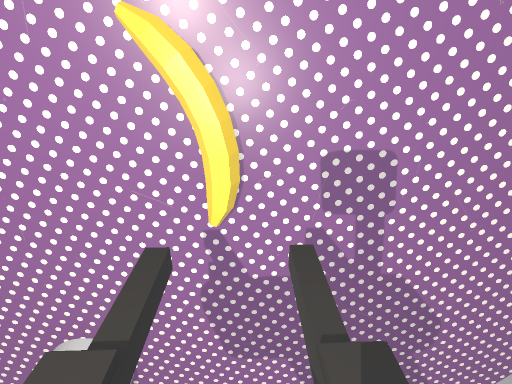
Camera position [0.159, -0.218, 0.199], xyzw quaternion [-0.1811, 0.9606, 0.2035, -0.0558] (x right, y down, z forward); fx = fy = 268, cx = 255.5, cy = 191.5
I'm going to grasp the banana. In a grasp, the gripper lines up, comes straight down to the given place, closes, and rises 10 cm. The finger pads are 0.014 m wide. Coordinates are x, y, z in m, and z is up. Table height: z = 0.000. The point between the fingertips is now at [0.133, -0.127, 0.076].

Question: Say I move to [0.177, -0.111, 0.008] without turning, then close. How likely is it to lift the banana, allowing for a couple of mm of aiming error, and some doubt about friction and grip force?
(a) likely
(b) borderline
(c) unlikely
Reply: c

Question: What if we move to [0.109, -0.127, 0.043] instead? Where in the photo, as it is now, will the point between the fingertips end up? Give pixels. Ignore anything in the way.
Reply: [266, 234]

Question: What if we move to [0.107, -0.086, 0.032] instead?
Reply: [247, 269]

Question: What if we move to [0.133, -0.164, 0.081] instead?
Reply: [255, 204]

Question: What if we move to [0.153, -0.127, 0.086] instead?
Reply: [193, 255]

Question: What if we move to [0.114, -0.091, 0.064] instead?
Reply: [240, 292]

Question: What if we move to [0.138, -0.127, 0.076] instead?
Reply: [222, 252]

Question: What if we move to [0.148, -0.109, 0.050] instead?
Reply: [202, 245]
